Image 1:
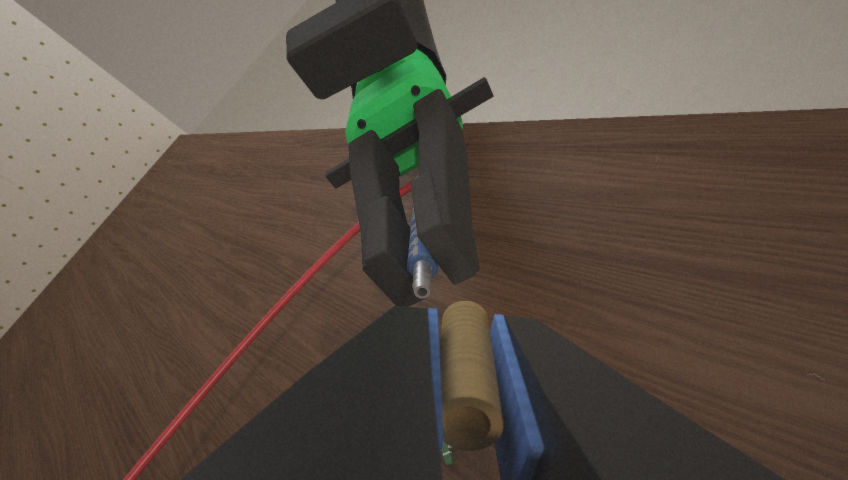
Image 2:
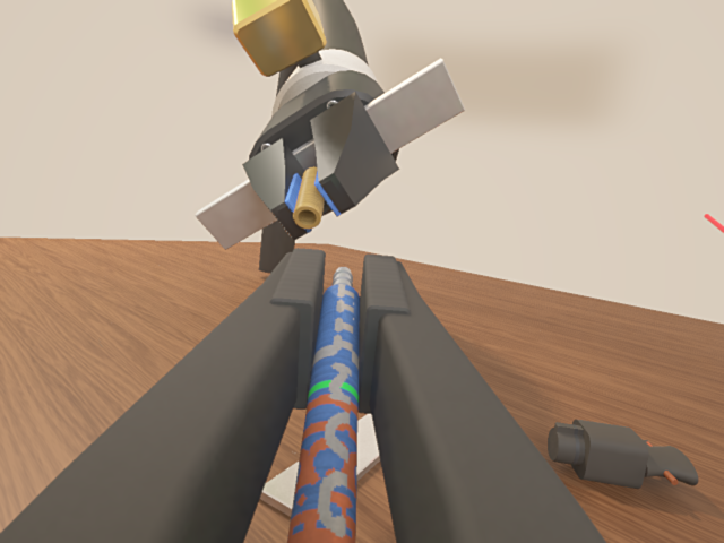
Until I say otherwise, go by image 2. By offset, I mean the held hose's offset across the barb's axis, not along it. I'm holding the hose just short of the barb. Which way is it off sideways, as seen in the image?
Left.
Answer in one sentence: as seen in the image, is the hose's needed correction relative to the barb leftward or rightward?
Its needed correction is rightward.
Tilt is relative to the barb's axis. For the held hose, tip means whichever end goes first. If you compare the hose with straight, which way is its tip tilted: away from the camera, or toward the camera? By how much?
Away from the camera, 10 degrees
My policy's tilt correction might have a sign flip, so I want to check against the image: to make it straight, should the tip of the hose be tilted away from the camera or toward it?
The tip should be tilted toward the camera.
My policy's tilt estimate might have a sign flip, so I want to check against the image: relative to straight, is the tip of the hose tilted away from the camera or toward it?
The tip is tilted away from the camera.
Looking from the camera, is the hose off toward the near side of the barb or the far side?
Near side
